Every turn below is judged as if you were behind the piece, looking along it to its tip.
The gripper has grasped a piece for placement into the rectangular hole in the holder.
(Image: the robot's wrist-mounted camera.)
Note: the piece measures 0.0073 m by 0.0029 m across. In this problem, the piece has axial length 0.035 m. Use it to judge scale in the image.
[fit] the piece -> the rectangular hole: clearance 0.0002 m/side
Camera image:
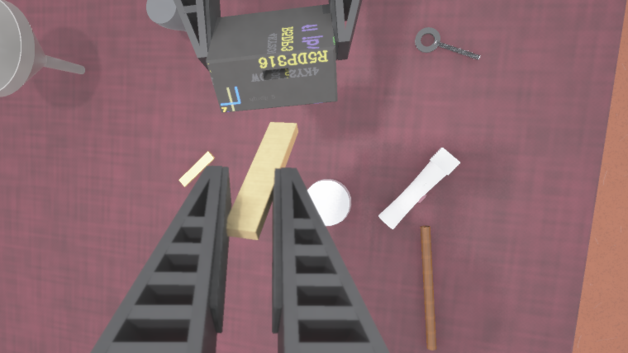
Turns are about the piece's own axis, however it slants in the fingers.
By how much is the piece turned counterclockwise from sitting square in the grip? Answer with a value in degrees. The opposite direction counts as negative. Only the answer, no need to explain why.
+12.9
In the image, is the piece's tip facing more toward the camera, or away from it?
Away
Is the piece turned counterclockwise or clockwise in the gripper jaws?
Counterclockwise
